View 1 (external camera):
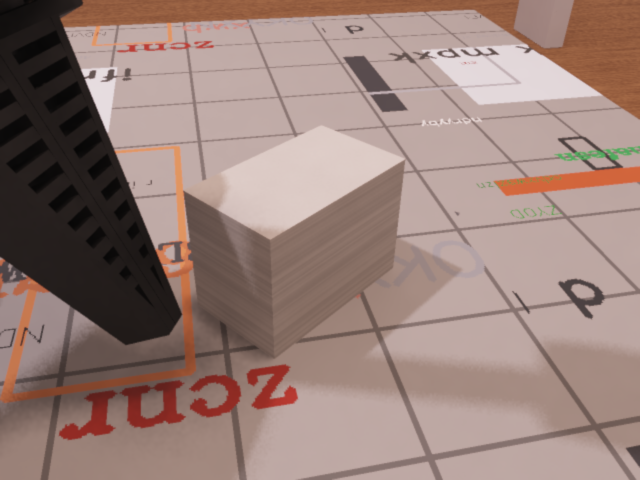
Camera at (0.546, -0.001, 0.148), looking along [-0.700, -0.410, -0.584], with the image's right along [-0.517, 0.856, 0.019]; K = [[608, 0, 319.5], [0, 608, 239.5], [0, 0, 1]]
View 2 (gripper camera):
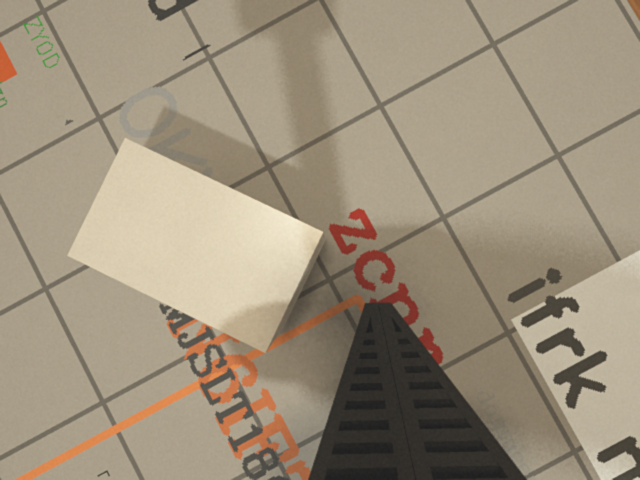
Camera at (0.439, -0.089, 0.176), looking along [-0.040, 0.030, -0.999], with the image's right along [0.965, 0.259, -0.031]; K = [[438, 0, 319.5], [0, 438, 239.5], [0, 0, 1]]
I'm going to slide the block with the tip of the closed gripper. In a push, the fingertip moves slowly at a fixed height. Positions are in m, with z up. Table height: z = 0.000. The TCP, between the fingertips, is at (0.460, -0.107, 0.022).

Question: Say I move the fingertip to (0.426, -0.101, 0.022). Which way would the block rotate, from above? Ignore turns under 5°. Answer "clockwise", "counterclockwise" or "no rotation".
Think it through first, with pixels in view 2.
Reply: The push goes from (377, 322) to (288, 280).
In view 2, it goes mostly left.
The center of mass is at (216, 245).
The push's line passes through the center of mass.
Pushing left, through the center of mass, slides it with almost no turn.
Answer: no rotation
